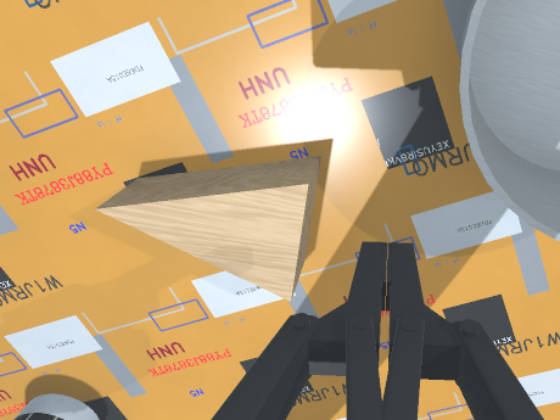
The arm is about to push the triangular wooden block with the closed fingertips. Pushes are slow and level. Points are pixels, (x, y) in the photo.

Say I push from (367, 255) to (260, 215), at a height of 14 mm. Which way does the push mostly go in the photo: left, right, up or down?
left

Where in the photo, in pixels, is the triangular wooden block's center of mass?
(244, 216)

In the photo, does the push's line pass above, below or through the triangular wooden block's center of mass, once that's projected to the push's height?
Through it

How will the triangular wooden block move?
It slides along with almost no turn.
